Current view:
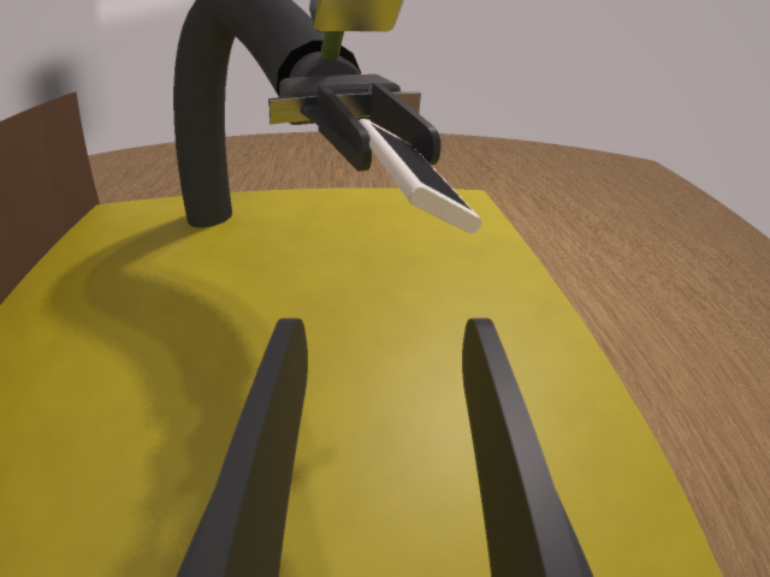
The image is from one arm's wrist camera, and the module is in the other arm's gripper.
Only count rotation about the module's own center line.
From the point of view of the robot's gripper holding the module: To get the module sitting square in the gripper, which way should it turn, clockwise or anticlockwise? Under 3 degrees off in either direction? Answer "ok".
clockwise
